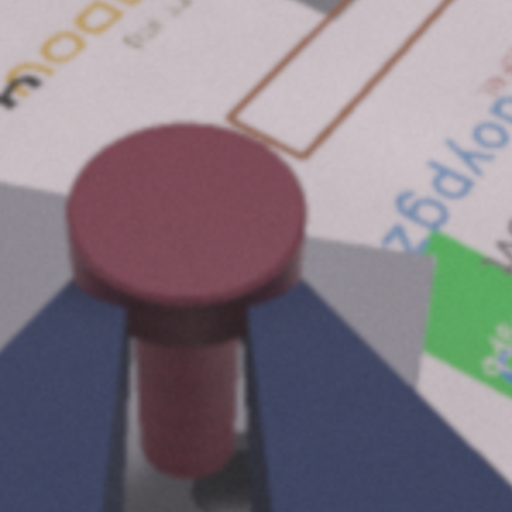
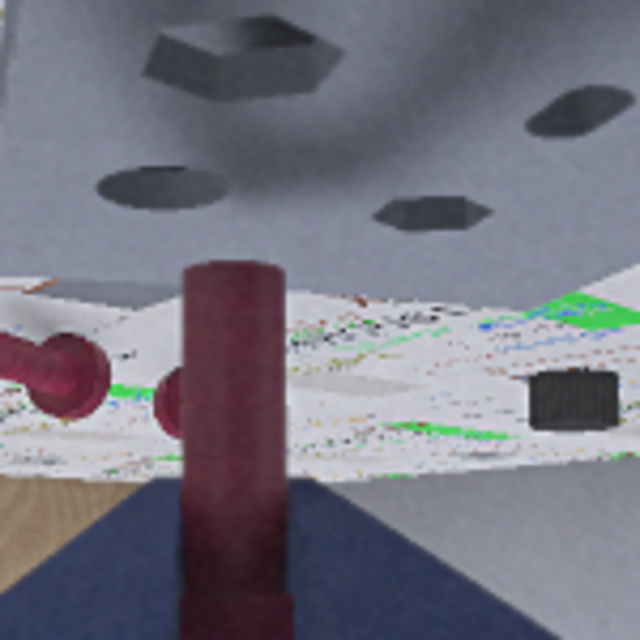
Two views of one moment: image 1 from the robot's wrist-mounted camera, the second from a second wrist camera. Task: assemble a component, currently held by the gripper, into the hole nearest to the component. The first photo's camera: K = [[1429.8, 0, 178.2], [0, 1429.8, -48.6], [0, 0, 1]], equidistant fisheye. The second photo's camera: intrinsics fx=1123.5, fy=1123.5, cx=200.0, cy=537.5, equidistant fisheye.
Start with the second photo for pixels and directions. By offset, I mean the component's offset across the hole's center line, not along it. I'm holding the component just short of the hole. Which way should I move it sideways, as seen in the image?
Left.
